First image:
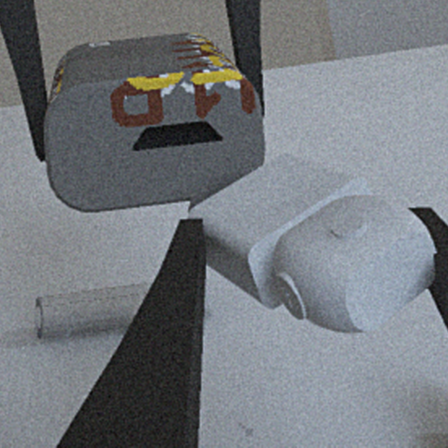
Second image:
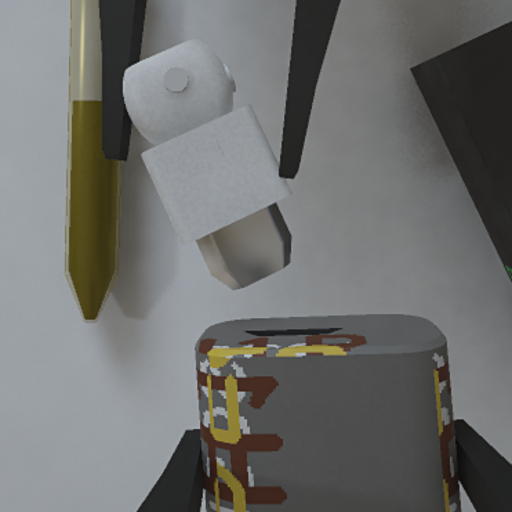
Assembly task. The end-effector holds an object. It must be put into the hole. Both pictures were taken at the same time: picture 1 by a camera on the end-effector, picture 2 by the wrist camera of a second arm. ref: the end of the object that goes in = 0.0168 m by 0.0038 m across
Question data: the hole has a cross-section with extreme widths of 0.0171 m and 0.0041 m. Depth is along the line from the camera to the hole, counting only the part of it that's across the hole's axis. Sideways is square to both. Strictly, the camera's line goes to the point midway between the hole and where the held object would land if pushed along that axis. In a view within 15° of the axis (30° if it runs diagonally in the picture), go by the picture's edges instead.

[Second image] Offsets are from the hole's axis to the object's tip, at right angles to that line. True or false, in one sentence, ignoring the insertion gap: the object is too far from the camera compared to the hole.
True, it is too far from the camera.
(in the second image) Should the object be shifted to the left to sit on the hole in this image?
No
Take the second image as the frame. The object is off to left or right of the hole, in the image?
Left
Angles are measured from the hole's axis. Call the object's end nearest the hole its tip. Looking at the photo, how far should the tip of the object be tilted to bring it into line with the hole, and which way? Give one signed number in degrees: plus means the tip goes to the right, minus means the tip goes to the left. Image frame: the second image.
-21°
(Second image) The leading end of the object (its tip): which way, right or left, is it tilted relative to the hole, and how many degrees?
Right, 21°
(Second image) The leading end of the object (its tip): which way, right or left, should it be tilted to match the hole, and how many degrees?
Left, 21°
